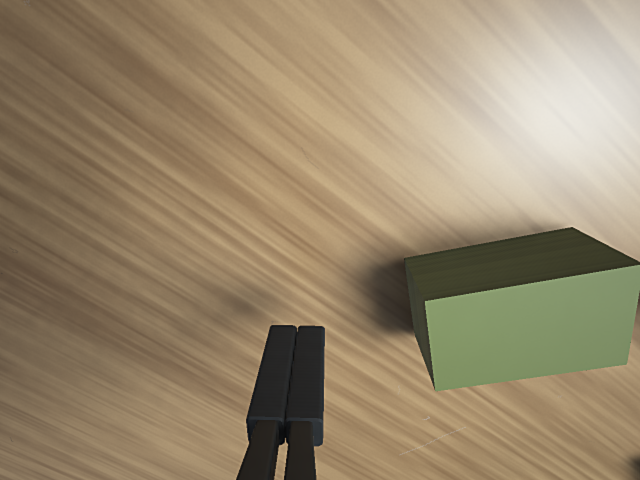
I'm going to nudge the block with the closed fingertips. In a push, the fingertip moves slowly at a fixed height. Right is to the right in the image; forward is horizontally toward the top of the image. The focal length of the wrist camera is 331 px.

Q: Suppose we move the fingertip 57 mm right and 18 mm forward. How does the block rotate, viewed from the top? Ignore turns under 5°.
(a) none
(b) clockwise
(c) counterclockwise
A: b
